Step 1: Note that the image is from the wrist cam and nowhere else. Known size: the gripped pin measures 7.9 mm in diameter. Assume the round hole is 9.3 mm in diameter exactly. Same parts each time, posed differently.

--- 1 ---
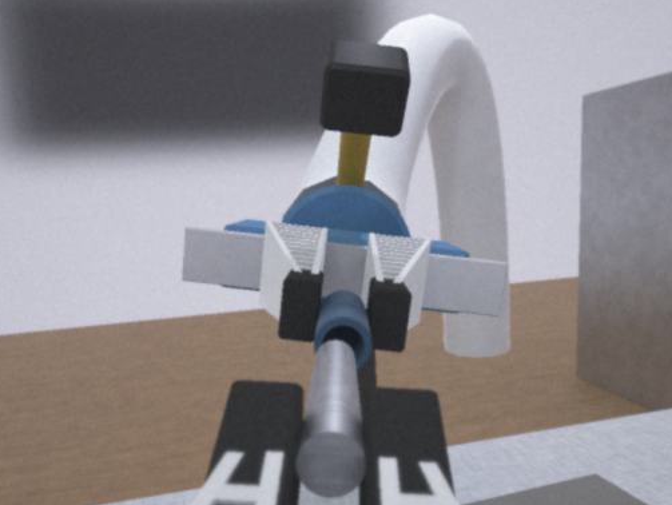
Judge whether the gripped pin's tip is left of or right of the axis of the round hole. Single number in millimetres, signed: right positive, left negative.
-1.6

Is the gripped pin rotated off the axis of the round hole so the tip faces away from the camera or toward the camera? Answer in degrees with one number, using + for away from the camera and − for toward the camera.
+3

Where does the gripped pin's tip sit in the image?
(335,359)

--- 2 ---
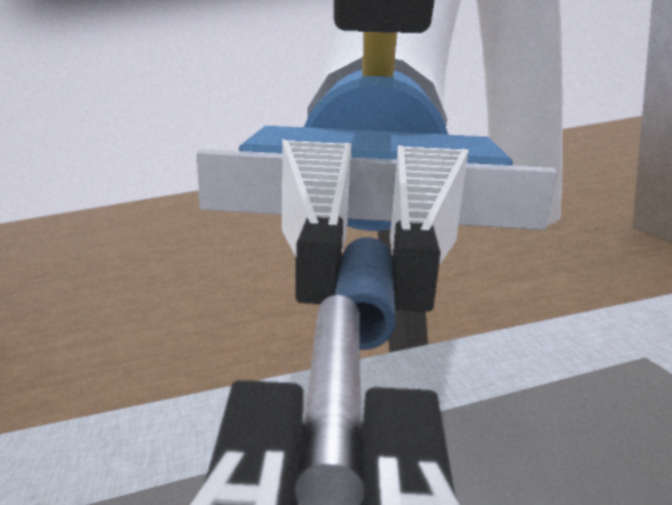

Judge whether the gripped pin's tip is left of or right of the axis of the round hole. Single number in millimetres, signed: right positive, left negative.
-5.0

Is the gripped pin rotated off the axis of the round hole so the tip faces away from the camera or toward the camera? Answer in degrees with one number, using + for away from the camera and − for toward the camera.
+2

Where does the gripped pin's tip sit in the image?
(338,314)

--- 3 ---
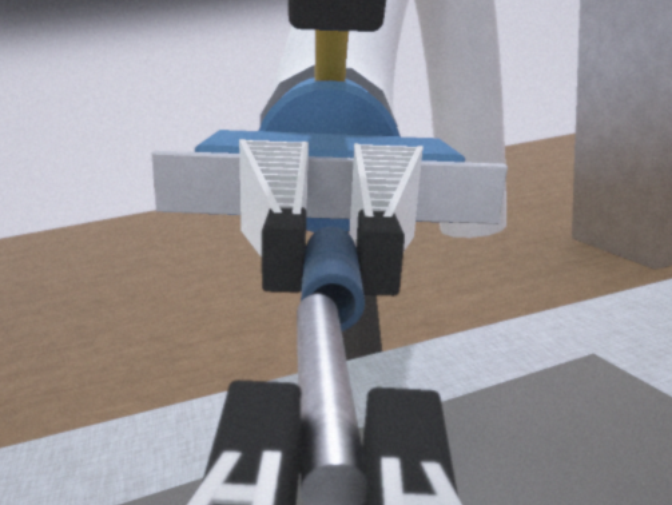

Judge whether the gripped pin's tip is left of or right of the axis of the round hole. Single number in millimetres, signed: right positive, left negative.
-3.0

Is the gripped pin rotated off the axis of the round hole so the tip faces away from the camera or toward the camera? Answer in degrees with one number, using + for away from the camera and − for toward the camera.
0

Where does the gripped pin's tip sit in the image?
(317,313)

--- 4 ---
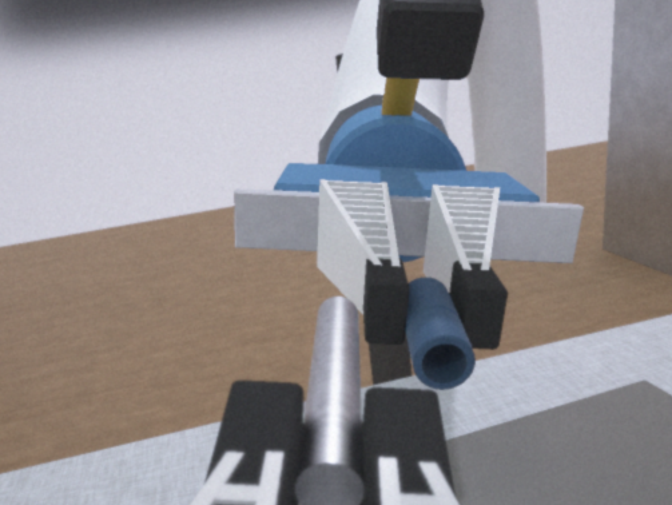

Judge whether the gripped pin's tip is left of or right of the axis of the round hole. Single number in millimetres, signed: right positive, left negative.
-19.5

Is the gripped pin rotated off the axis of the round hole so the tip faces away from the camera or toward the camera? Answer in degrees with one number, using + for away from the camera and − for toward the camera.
0

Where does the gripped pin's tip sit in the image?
(338,315)
